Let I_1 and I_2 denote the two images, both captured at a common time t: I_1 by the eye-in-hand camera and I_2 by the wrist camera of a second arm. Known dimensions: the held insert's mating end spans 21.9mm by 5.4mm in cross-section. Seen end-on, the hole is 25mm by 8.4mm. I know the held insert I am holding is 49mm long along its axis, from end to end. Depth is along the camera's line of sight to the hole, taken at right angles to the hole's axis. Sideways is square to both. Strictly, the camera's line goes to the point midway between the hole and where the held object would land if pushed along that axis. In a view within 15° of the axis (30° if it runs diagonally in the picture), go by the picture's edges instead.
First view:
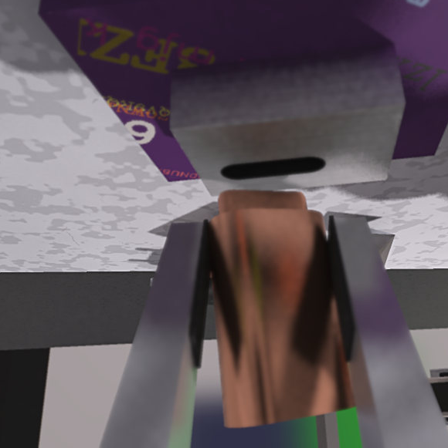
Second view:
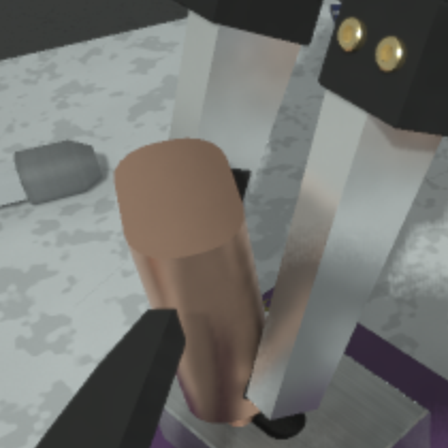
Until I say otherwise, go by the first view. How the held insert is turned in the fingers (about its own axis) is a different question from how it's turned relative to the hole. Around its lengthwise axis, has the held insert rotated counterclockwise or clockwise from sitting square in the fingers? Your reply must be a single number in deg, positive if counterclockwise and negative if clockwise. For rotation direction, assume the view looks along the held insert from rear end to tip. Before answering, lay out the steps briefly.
Across its tip, its midline runs from (220, 193) to (301, 195)
Square in the fingers, that would run from (219, 199) to (305, 189)
So it's rolled about 22° clockwise
Answer: -22

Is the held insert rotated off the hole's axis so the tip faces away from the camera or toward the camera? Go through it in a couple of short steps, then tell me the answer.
If it were straight, the held insert would be seen about 66° from end-on
It's seen about 68° from end-on
Its rear end leans 68 - 66 = 2° away from the camera, so its tip points toward the camera
Answer: toward

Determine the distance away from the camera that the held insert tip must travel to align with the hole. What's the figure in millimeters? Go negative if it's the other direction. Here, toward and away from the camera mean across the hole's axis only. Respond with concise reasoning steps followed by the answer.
The first view: tip at (262, 194), hole at (272, 168)
The second view: tip at (231, 383), hole at (256, 400)
Let g be the gap along the axis, d the offset away from the first view's camera, and s the offset to the right in the first view
s ≈ -2.8 mm
In the first view it looks 6.0 mm out along the axis: 0.89 g + 0.46 d + 0.01 s = 6.0
In the second view it looks -3.8 mm across the axis (right is positive): -0.91 d + 0.41 s = -3.8
Solving: g = 5.3 mm, d = 2.9 mm
Answer: -2.9

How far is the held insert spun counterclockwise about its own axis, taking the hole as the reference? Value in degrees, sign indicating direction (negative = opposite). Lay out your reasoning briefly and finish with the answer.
Across its tip, its midline runs from (220, 193) to (301, 195)
Matched to the hole, that would run from (220, 201) to (305, 187)
So it's rolled about 28° clockwise
Answer: -28
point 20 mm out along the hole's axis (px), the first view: (277, 249)
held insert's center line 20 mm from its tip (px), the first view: (273, 277)
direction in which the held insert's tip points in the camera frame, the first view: [-0.13, -0.94, 0.32]
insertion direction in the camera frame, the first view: [-0.06, -0.93, 0.36]
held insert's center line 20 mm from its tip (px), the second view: (213, 317)
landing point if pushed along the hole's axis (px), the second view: (235, 400)
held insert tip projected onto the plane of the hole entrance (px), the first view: (261, 174)
